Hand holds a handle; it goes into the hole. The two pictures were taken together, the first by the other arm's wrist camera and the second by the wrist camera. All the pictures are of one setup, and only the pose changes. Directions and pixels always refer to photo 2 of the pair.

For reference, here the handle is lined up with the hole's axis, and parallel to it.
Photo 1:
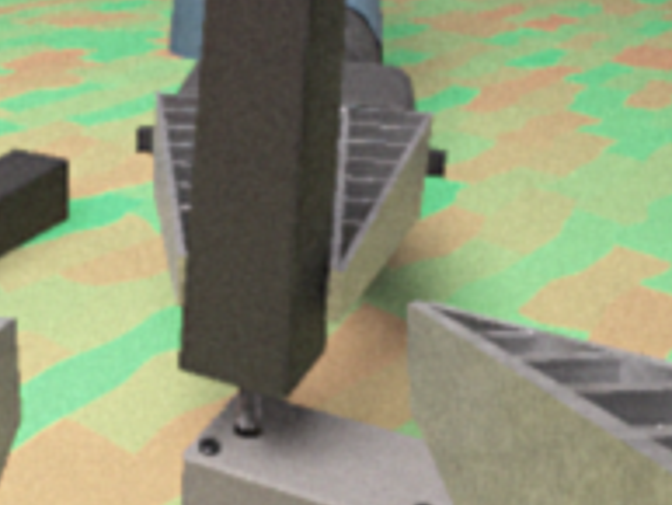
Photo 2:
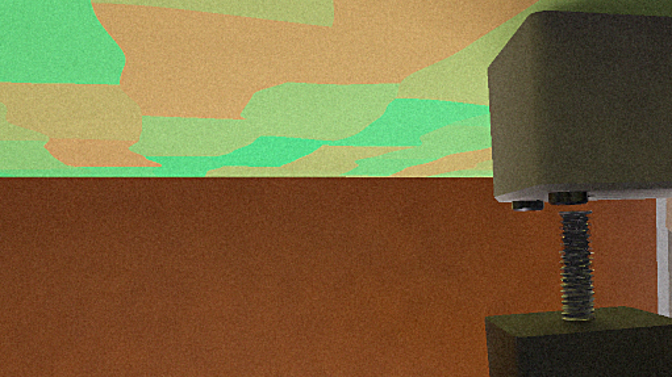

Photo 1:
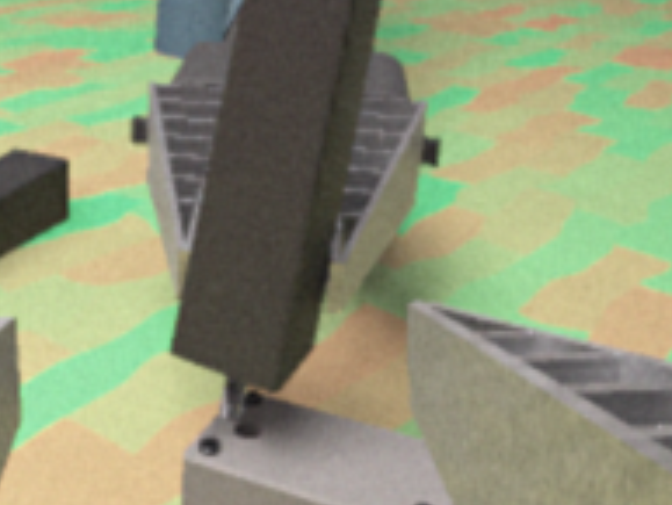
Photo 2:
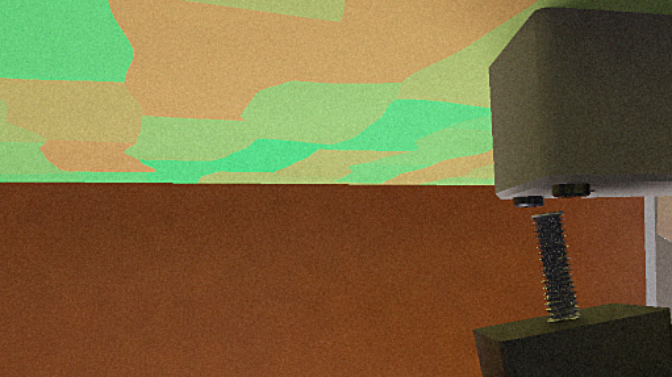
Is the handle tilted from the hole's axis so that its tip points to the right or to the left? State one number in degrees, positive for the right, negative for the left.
-7
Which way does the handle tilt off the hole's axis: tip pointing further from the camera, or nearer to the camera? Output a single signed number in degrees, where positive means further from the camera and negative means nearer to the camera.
1
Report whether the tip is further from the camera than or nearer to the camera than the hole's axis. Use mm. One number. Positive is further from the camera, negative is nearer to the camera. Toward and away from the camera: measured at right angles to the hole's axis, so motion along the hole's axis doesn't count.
-1.4
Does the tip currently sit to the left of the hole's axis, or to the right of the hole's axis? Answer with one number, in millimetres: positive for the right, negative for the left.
-4.9
